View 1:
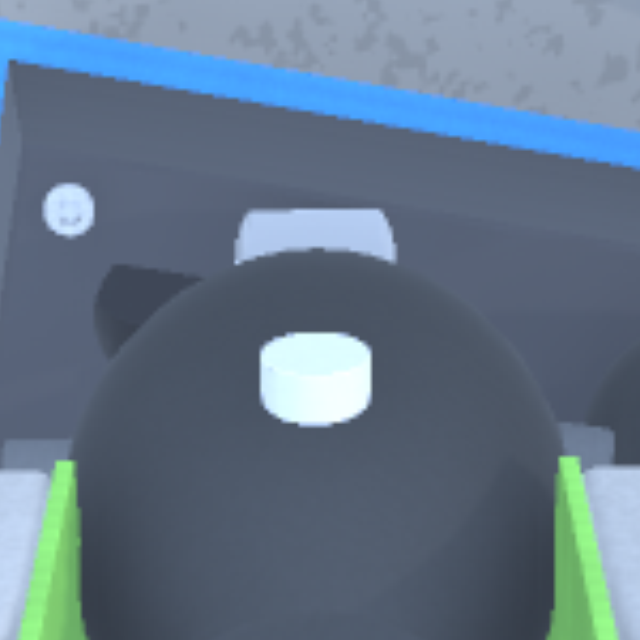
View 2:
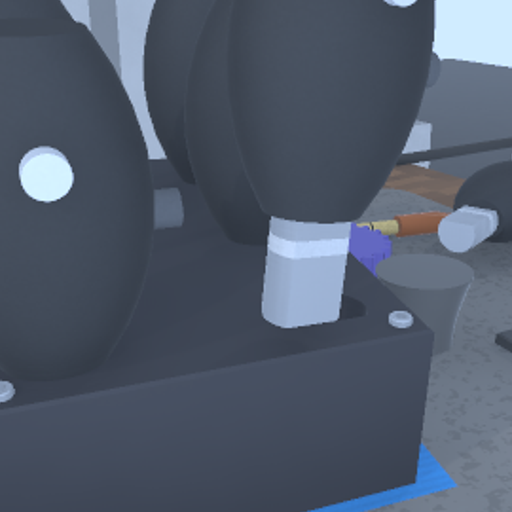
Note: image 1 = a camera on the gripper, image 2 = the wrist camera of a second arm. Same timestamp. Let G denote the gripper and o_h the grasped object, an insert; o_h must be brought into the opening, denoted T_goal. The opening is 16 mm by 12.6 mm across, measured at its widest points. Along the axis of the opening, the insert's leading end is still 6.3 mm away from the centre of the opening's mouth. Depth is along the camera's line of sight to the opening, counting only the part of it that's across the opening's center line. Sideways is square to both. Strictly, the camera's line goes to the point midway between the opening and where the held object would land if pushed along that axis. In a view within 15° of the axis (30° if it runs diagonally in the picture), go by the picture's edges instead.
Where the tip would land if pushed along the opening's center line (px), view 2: (298, 343)
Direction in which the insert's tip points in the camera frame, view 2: [-0.11, 0.95, 0.29]
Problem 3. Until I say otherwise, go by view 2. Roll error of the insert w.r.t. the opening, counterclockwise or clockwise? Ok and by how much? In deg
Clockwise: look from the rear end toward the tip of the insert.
Counterclockwise, 12°
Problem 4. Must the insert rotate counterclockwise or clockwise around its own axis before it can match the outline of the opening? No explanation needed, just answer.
Clockwise
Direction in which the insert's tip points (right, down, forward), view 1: [0.02, -0.57, 0.82]
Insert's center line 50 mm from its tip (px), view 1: (315, 478)
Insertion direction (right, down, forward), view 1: [-0.13, -0.48, 0.87]
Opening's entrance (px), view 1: (170, 316)
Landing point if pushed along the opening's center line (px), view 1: (305, 234)
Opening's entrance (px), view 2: (331, 310)
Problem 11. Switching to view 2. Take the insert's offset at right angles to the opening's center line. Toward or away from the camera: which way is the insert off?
Toward the camera
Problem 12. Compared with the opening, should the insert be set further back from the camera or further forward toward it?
Further back
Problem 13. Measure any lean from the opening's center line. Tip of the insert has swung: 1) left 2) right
1
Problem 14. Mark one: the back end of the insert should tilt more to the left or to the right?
left
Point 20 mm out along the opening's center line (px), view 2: (336, 227)
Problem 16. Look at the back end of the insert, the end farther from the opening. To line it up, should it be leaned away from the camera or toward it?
Toward it
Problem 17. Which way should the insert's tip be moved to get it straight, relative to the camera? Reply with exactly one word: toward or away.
away
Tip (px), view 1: (315, 251)
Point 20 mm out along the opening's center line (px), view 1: (190, 379)
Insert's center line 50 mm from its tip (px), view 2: (329, 65)
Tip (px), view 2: (299, 317)
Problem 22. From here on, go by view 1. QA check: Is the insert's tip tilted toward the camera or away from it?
The tip is tilted 2° toward the camera.
